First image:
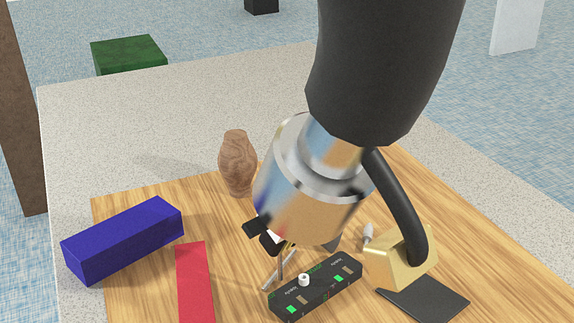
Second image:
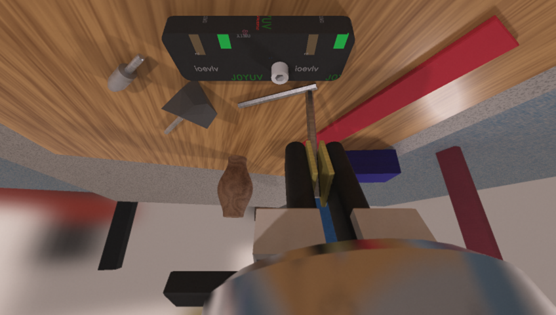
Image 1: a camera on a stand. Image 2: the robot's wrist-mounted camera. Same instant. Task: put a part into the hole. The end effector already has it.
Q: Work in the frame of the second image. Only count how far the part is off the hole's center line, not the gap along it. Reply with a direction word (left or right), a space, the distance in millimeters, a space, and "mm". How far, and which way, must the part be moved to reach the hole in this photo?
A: left 16 mm
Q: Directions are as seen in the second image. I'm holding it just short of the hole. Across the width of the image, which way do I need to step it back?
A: To the left.
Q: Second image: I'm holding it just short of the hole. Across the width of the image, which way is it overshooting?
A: To the right.
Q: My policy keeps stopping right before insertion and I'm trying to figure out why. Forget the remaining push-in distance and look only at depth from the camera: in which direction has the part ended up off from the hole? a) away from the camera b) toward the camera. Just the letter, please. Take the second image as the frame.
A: a
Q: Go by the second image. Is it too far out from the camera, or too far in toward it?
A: Too far out from the camera, 13 mm.
